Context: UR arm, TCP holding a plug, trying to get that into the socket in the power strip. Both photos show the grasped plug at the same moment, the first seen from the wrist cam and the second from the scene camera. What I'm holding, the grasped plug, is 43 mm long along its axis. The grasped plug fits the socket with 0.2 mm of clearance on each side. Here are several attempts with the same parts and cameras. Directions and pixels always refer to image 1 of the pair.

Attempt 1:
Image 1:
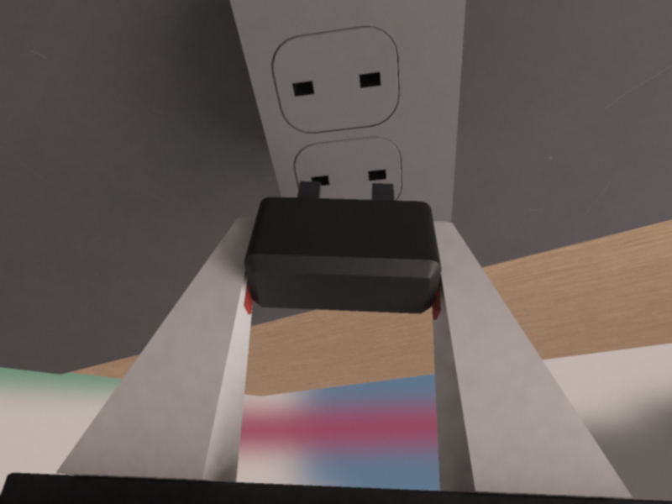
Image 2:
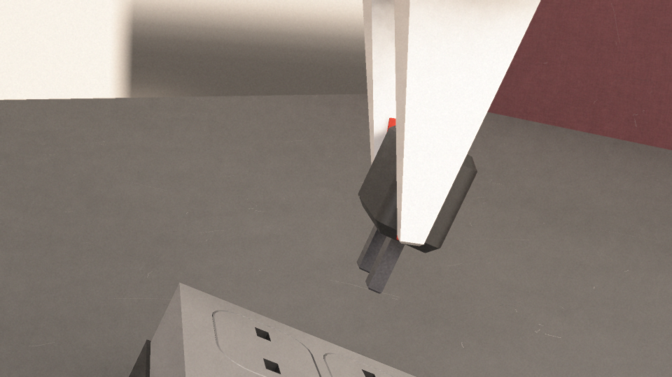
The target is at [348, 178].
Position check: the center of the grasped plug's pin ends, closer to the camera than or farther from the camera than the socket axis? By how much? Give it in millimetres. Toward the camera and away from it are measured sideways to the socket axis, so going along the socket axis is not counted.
closer, 16.5 mm
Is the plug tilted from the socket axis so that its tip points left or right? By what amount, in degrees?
right, 2 deg
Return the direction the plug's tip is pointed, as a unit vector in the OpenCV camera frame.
[0.06, -0.71, 0.70]

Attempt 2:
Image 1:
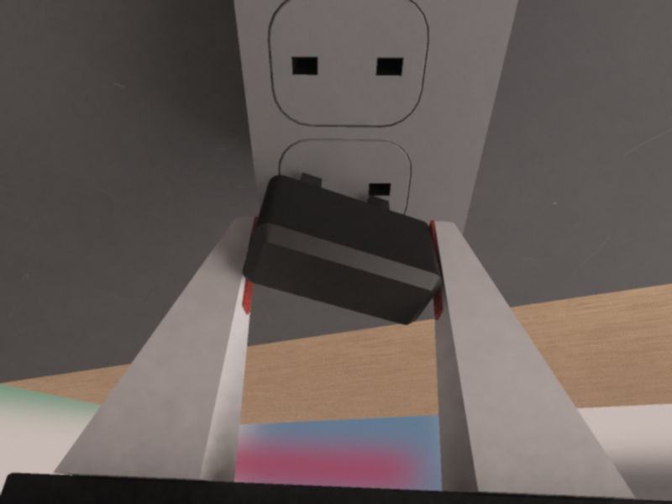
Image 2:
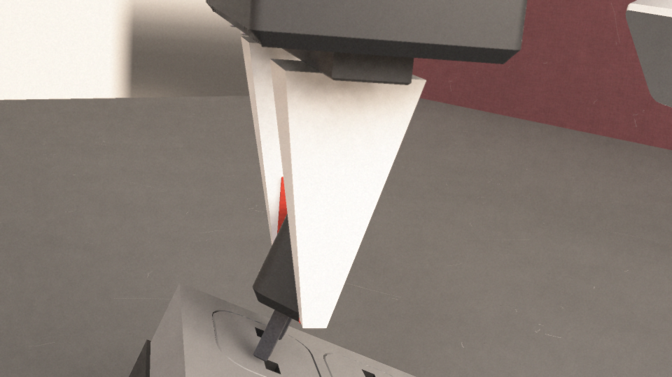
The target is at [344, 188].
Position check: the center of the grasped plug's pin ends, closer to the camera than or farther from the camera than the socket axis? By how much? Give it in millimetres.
farther, 0.1 mm
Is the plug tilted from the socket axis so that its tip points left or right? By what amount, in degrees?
0 deg
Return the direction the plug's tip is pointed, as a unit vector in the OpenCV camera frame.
[0.04, -0.64, 0.77]

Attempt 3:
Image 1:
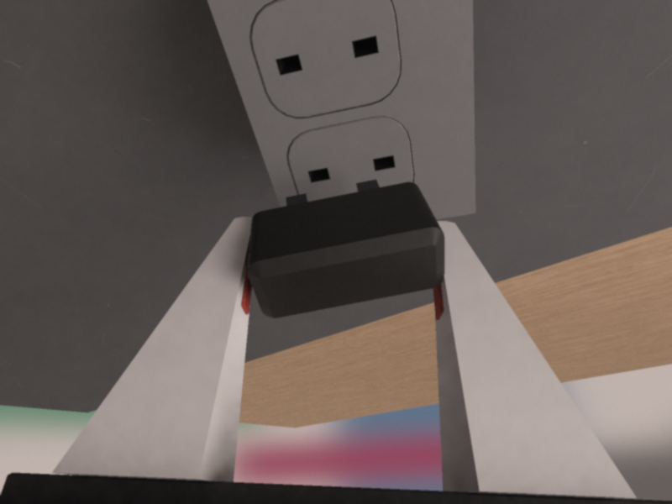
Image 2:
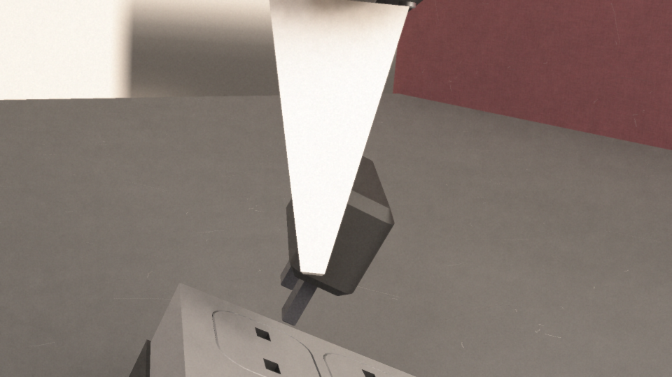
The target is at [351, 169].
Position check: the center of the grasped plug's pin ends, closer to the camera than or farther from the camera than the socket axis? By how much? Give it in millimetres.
farther, 1.0 mm
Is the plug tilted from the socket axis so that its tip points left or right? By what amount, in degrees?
left, 8 deg
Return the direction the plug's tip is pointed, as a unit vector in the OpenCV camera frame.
[-0.09, -0.61, 0.79]

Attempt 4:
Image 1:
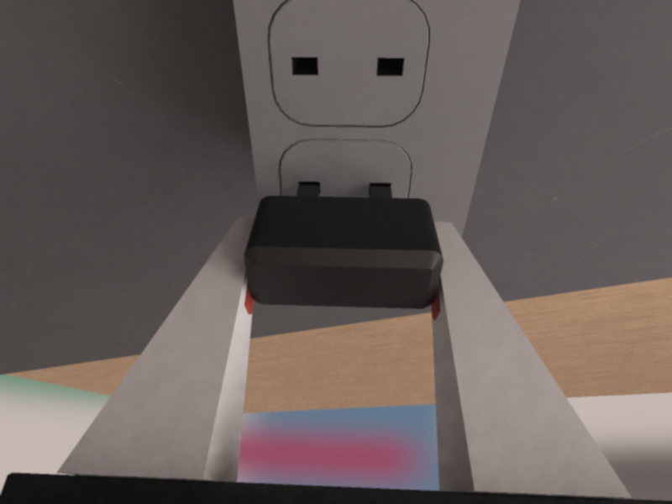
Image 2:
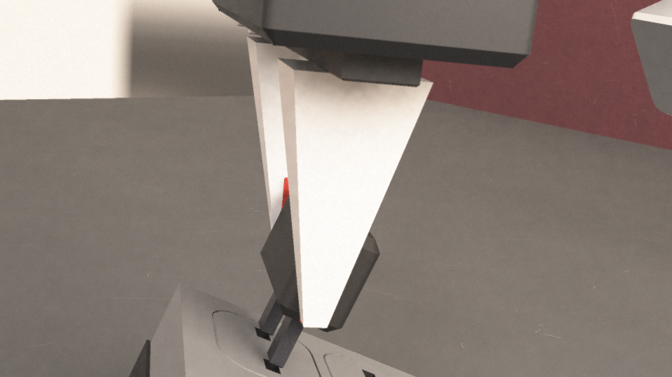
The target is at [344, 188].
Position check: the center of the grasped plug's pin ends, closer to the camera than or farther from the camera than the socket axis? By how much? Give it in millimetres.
0.0 mm
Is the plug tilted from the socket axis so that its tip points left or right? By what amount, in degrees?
0 deg
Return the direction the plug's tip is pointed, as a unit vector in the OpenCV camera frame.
[0.04, -0.65, 0.76]
